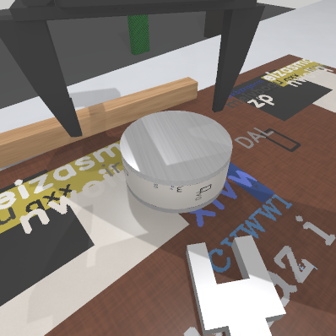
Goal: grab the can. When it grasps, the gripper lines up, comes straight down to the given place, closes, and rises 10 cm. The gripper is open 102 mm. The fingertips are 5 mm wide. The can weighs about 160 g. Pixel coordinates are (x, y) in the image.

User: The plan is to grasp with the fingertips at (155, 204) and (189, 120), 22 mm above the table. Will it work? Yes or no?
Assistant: Yes
